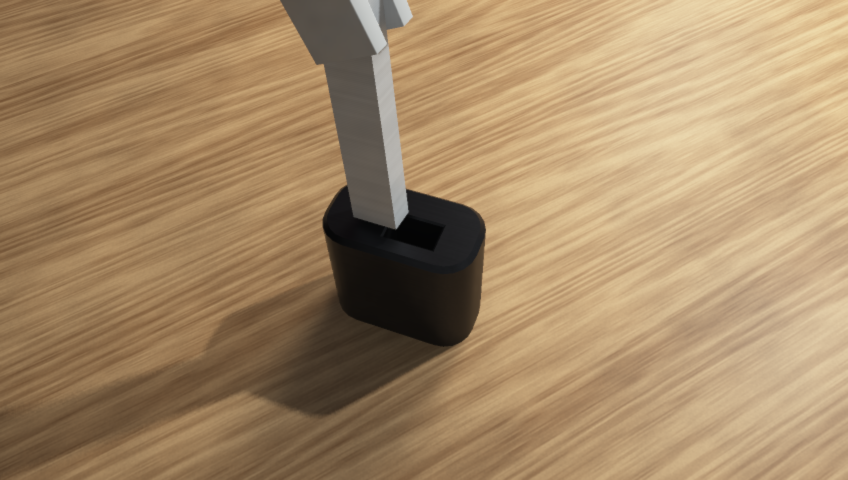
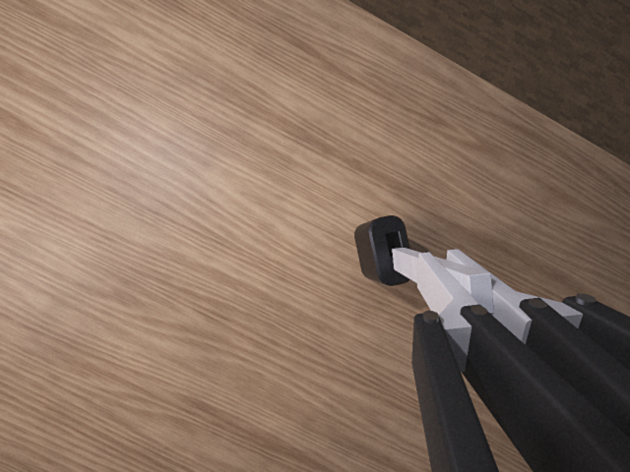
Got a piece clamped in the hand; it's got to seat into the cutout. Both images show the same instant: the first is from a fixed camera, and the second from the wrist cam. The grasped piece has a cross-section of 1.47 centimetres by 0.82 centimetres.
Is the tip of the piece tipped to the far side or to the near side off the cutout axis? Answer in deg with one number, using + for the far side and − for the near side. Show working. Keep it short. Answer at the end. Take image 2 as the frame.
Tip at (398, 258)
50 mm back along its center line: (429, 271)
If it were straight, that would be at (437, 260)
The difference has a component of 7.8 px to the near side
At about 1.84 px/mm, that's 7.8 / 1.84 = 4.2 mm
Its tail end leans asin(4.2 / 50) = 5° that way, so its tip points to the far side
So: 5
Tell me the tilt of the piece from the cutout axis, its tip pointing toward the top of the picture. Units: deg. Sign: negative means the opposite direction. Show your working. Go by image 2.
Tip at (398, 258)
50 mm back along its center line: (429, 271)
If it were straight, that would be at (437, 260)
The difference has a component of 10.8 px toward the bottom of the picture
At about 1.93 px/mm, that's 10.8 / 1.93 = 5.6 mm
Its tail end leans asin(5.6 / 50) = 6° that way, so its tip points toward the top of the picture
So: 6
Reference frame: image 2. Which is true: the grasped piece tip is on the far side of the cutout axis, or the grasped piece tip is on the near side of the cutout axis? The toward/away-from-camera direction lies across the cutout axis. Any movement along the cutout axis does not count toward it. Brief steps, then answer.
Image 2: tip at (398, 258), cutout at (394, 243)
Image 1: tip at (381, 215), cutout at (413, 230)
Let g be the gap along the axis, d the offset away from image 2's camera, and s the offset downward in image 2
s ≈ 10.4 mm
In image 2 it looks 2.0 mm out along the axis: 0.37 g + 0.93 d - 0.06 s = 2.0
In image 1 it looks 5.2 mm out along the axis: 0.61 g - 0.64 d + 0.46 s = 5.2
Solving: g = 2.6 mm, d = 1.8 mm
So: Far side
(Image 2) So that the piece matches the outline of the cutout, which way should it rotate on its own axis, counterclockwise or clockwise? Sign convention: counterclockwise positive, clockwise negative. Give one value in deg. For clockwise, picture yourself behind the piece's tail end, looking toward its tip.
5
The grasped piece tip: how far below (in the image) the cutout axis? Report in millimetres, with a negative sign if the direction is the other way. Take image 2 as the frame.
10.4
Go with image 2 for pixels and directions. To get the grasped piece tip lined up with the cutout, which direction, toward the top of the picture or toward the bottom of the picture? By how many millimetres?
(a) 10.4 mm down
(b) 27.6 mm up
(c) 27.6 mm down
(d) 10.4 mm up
d
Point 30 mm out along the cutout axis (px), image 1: (409, 162)
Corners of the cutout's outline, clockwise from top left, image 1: (394, 212), (443, 226), (432, 249), (382, 235)
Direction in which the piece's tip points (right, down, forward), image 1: [0.07, 0.70, 0.71]
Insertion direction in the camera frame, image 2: [-0.09, 0.06, 0.99]
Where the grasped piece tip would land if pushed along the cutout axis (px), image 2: (397, 258)
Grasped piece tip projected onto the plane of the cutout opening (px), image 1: (381, 220)
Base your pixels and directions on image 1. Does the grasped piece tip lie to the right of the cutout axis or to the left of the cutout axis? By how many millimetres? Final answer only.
Left, 9.3 mm
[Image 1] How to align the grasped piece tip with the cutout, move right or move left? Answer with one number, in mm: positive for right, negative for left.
9.3
